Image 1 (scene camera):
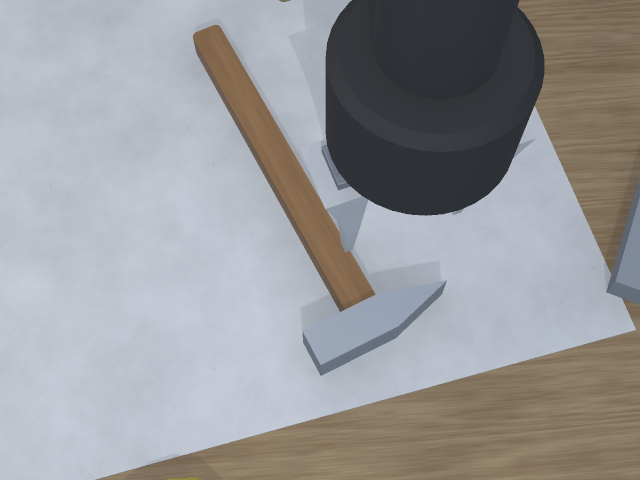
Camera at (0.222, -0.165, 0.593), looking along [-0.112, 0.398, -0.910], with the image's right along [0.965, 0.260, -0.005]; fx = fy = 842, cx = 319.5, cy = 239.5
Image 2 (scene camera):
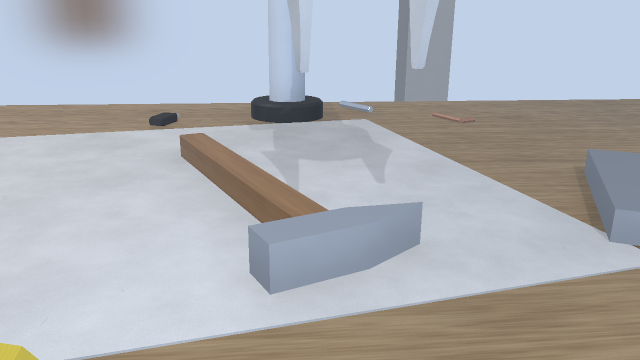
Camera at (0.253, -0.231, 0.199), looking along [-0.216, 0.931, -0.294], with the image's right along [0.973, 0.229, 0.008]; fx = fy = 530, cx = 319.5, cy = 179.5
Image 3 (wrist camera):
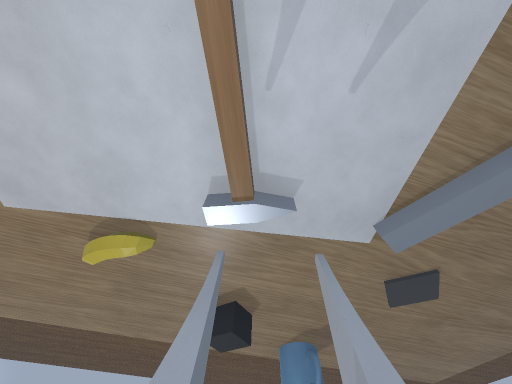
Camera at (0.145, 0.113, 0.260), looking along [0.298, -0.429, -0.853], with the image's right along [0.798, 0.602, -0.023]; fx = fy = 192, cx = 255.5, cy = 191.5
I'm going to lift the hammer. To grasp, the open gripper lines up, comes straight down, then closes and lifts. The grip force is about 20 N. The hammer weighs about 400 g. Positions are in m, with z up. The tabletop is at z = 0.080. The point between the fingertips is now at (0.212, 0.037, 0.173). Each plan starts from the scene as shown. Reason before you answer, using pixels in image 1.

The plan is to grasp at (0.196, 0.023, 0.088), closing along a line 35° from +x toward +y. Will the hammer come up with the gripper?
Open fingertips: (316, 314) and (404, 283)
Their height above the table: 0.008 m
Way in: clear.
The fingers overlap it by 0.010 m from their tips.
Width at the pads: 0.022 m
Once gripped, the pads press on it about 5° from head-on.
Weight: about 400 g
Center of mass: (352, 301), 0.002 m horizontally from the middle of where it's gripped
The pads can hold that.
Answer: Yes

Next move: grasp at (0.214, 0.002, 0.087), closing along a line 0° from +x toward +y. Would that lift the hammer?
Open fingertips: (333, 323) and (426, 347)
Their height above the table: 0.007 m
Way in: a finger hits the hammer at (333, 315).
Answer: No

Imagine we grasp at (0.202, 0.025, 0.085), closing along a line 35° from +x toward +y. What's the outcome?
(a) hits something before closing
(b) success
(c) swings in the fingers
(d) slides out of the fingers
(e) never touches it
Open fingertips: (326, 314) and (413, 283)
Their height above the table: 0.005 m
Way in: clear.
The fingers overlap it by 0.013 m from their tips.
Width at the pads: 0.032 m
Once gripped, the pads press on it head-on.
Weight: about 400 g
Center of mass: (352, 301), 0.001 m horizontally from the middle of where it's gripped
The pads can hold that.
Answer: b

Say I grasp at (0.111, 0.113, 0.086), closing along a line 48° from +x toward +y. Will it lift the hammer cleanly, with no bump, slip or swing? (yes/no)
Open fingertips: (235, 172) and (308, 131)
Their height above the table: 0.006 m
Way in: clear.
The fingers overlap it by 0.012 m from their tips.
Width at the pads: 0.022 m
Once gripped, the pads press on it about 5° from head-on.
Weight: about 400 g
Center of mass: (352, 301), 0.124 m horizontally from the middle of where it's gripped
That's more twist than the pads can resist.
Answer: no

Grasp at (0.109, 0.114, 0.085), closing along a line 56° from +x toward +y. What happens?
Open fingertips: (236, 176) and (302, 127)
Their height above the table: 0.005 m
Way in: clear.
The fingers overlap it by 0.014 m from their tips.
Width at the pads: 0.024 m
Once gripped, the pads press on it about 15° from head-on.
Weight: about 400 g
Center of mass: (352, 301), 0.126 m horizontally from the middle of where it's gripped
That's more twist than the pads can resist.
Answer: It swings in the fingers, since they grip too far from its center of mass.

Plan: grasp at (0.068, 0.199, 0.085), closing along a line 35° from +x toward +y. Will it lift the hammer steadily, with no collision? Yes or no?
Open fingertips: (211, 54) and (287, 31)
Their height above the table: 0.005 m
Way in: a finger hits the hammer at (209, 45).
Answer: No
